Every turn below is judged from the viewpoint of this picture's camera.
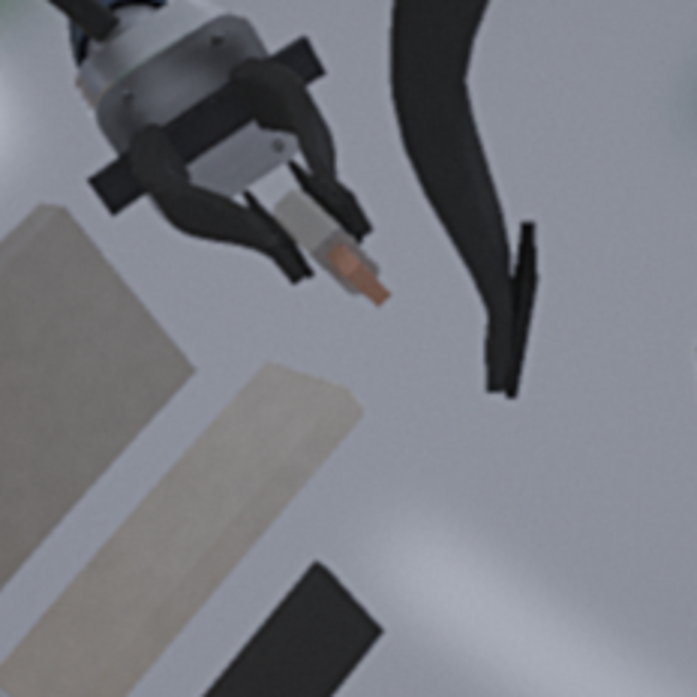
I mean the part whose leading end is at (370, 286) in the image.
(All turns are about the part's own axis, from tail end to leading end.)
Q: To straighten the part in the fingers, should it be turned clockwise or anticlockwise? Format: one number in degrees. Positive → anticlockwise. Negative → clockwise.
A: -13
